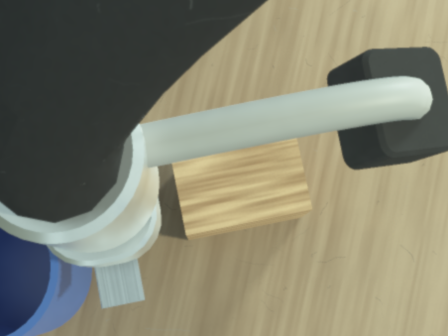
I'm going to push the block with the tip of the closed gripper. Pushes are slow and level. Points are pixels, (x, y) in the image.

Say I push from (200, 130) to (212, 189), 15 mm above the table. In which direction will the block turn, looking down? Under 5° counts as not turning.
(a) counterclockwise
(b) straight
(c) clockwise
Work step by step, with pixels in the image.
In the image, it goes mostly down.
The center of mass is at (239, 189).
The push's line passes left of the center of mass.
Pushing down, left of the center of mass, turns it counterclockwise.
Answer: a
